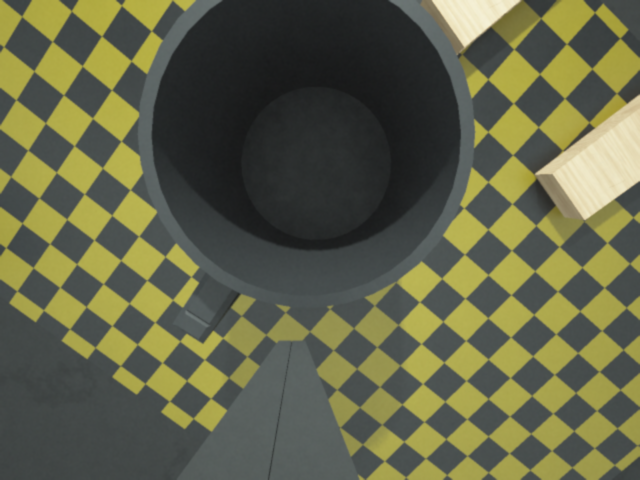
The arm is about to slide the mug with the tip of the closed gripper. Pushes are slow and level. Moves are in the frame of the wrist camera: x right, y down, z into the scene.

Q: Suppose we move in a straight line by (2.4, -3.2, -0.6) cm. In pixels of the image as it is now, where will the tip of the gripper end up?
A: (375, 258)

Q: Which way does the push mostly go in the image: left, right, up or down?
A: up

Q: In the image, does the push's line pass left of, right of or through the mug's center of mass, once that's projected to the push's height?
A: Right of it

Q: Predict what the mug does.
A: It slides, and turns counterclockwise by about 20° (seen from above).
